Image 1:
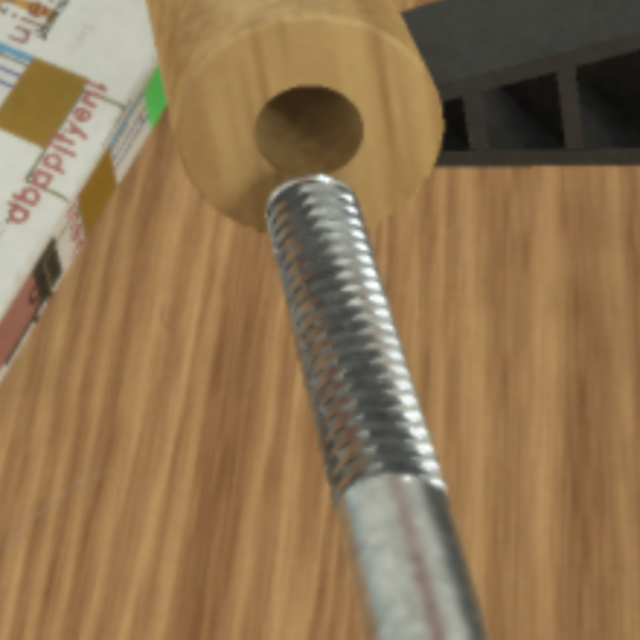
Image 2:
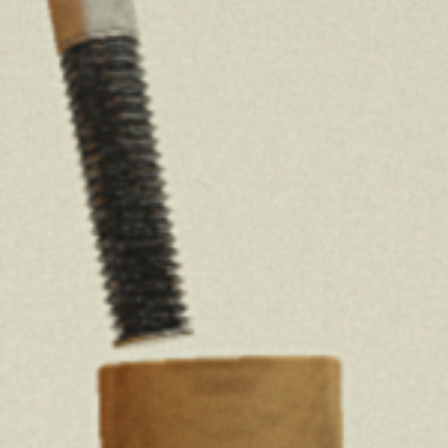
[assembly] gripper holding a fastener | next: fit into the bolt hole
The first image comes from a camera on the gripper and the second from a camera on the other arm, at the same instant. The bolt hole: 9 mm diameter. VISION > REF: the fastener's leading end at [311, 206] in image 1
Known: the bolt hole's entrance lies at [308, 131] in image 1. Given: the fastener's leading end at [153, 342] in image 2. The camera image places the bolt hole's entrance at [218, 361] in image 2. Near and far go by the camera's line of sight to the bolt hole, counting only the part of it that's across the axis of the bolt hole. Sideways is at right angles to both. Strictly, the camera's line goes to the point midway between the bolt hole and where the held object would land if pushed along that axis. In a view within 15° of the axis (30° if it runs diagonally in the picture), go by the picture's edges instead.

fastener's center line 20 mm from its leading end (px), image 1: [367, 416]
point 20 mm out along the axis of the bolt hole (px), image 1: [365, 297]
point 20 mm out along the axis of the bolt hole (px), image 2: [211, 139]
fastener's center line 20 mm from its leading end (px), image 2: [113, 126]
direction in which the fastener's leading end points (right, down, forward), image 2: [0.18, 0.98, 0.00]
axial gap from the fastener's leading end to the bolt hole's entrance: 2 mm
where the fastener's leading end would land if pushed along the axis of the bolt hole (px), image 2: [154, 363]
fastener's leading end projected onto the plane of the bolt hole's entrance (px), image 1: [306, 191]

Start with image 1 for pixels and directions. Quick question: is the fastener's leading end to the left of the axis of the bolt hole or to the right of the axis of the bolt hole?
left

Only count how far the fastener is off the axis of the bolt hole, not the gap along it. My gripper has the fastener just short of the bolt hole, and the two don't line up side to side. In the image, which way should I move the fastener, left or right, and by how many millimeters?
Right, 2 mm

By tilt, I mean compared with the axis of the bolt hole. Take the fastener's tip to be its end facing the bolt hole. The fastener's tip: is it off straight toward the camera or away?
Toward, by 8°.

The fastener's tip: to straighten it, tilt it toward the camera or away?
Away, by 8°.

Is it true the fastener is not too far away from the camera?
No

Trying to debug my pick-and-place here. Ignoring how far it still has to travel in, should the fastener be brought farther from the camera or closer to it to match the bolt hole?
Closer

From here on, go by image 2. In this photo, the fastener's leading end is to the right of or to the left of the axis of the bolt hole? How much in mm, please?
6 mm left
